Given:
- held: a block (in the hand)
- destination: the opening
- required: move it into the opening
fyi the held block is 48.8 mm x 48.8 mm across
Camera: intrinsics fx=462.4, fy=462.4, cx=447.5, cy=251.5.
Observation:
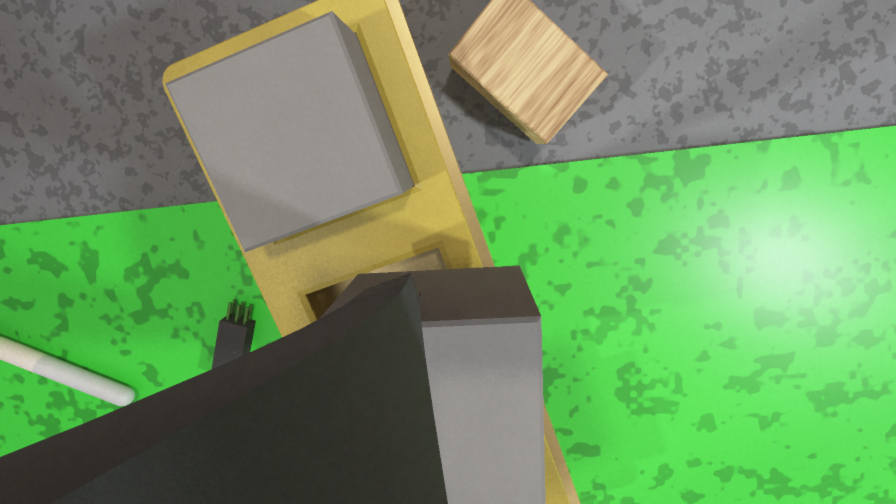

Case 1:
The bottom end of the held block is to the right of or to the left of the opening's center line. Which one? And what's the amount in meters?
right, 0.0155 m
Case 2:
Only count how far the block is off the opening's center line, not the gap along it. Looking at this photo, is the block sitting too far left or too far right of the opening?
It's sitting too far right.
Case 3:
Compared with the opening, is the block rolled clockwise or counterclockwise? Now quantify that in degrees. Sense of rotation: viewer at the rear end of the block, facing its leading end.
clockwise, 17 deg
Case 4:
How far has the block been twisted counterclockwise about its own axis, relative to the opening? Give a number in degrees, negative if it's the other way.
-17
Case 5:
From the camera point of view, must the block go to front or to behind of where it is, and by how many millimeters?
To behind, 8.2 mm
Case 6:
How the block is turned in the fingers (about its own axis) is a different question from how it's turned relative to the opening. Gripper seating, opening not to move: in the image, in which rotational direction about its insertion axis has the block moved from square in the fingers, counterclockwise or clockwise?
Clockwise
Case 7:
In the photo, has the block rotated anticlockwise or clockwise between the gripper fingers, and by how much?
It has rotated 17° clockwise between the fingers.
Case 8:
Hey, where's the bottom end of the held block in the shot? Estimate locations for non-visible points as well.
[443, 343]
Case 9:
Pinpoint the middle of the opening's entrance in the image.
[396, 336]
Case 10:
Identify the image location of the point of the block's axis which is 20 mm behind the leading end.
[439, 374]
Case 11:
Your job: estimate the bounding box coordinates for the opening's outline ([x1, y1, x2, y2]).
[303, 247, 487, 417]
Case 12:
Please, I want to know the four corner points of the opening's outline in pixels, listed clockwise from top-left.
[303, 295], [438, 247], [487, 377], [359, 417]
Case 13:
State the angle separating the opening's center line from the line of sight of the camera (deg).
25 deg
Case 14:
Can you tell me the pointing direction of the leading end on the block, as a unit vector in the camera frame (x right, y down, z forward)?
[0.04, -0.22, 0.97]
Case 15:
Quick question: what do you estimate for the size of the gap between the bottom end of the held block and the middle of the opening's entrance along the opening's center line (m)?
0.0140 m
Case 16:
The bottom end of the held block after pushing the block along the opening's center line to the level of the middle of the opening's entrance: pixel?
[445, 326]
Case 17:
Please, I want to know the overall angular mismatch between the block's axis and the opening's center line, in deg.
0 deg
